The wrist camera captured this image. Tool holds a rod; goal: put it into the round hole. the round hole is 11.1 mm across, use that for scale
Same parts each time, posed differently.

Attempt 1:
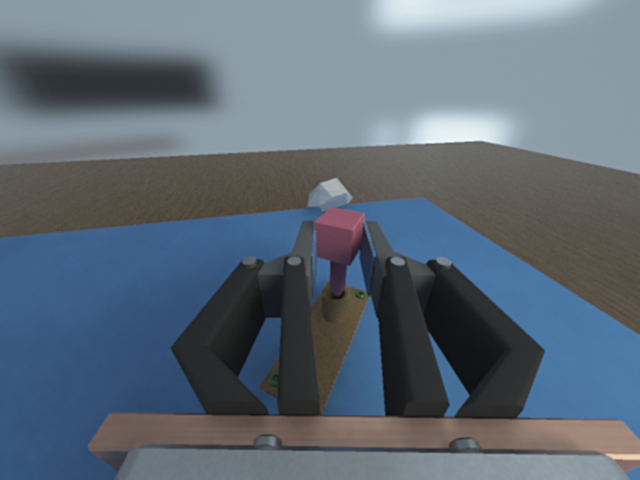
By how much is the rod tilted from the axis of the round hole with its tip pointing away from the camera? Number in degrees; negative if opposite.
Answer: 0

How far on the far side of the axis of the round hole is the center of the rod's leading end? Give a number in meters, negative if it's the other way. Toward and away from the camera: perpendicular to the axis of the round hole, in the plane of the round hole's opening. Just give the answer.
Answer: -0.004

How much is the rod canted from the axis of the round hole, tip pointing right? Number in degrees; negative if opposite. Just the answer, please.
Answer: 0
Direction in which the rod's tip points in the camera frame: [0.01, 0.85, 0.52]

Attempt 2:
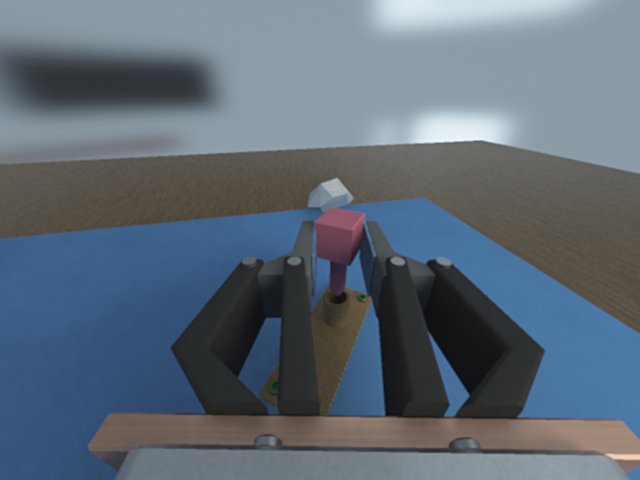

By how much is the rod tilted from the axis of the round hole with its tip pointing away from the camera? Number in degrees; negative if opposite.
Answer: 0

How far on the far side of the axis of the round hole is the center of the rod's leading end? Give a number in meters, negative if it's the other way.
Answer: 0.000

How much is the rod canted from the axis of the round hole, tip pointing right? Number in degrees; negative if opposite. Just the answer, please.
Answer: 0
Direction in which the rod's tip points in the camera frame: [0.01, 0.85, 0.53]

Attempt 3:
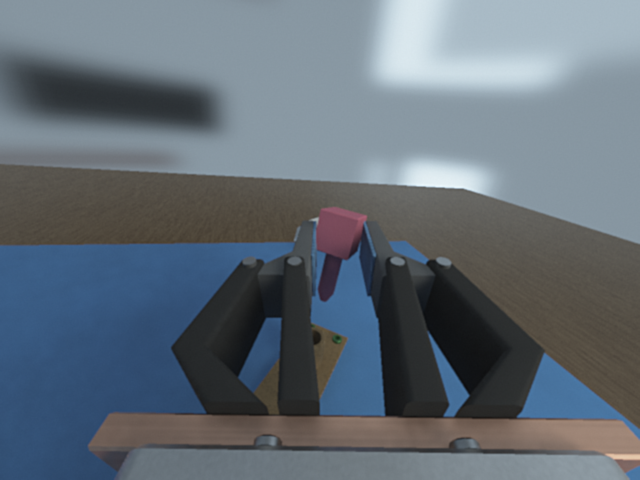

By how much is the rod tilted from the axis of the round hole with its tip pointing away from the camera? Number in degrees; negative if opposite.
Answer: -9

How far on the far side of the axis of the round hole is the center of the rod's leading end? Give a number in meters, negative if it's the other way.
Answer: 0.000

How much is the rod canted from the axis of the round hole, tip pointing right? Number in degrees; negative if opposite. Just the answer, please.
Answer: -6
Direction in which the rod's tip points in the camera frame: [-0.21, 0.94, 0.27]

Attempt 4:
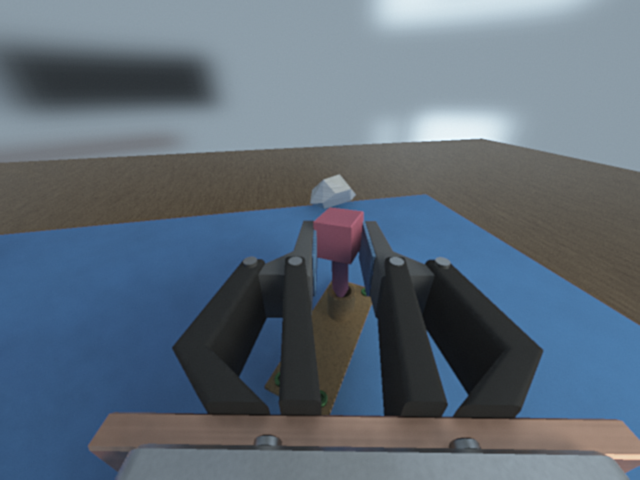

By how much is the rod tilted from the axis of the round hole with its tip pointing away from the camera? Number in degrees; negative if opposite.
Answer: -3

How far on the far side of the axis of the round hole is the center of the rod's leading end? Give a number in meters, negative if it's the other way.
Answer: -0.004

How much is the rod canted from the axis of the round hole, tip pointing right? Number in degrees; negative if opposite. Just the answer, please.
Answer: 3
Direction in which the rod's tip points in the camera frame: [0.05, 0.87, 0.48]

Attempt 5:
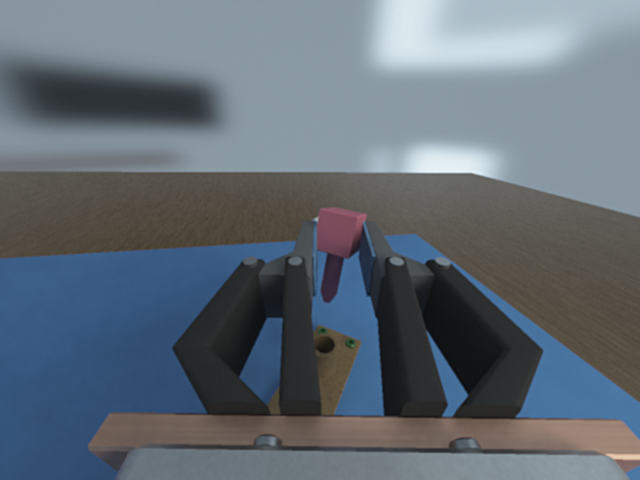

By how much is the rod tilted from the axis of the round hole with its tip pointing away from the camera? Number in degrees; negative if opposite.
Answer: -13

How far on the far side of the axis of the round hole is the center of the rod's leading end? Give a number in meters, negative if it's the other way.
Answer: 0.005

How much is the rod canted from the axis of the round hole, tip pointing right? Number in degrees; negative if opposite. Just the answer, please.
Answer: -6
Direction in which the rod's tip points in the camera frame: [-0.17, 0.96, 0.24]

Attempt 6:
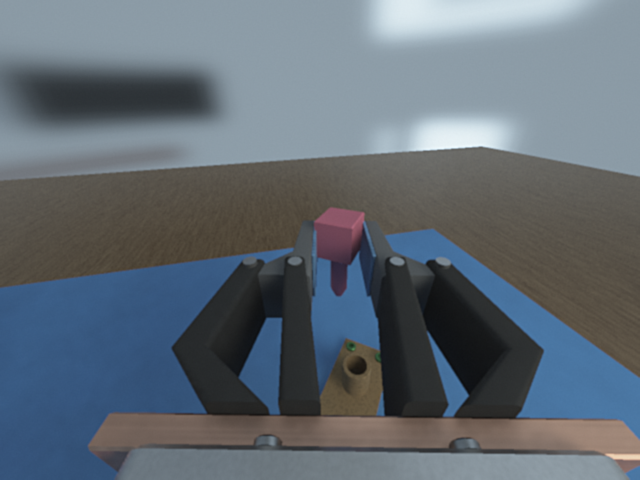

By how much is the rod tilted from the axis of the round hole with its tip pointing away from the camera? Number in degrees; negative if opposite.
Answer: 0

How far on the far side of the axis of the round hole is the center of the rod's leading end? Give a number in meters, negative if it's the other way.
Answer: 0.017

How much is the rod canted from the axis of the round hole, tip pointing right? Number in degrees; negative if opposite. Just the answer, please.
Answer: 0
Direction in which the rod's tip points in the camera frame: [0.03, 0.87, 0.50]

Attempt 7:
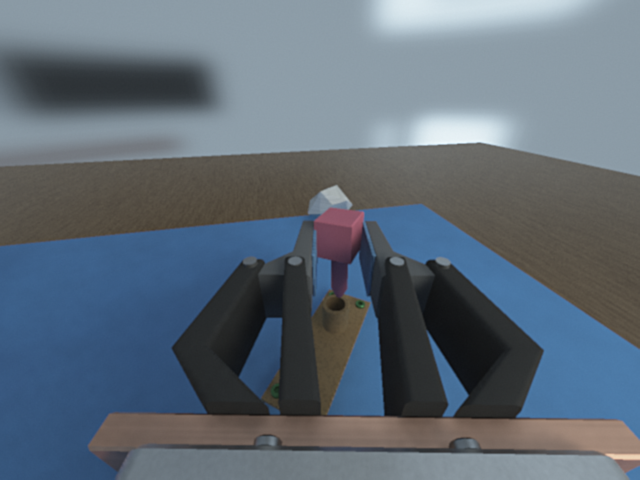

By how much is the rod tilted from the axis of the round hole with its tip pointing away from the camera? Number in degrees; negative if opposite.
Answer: -3

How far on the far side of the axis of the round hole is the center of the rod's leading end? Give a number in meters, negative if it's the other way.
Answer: -0.004

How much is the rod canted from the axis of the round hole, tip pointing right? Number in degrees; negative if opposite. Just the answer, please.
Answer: 2
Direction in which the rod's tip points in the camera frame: [0.03, 0.88, 0.48]
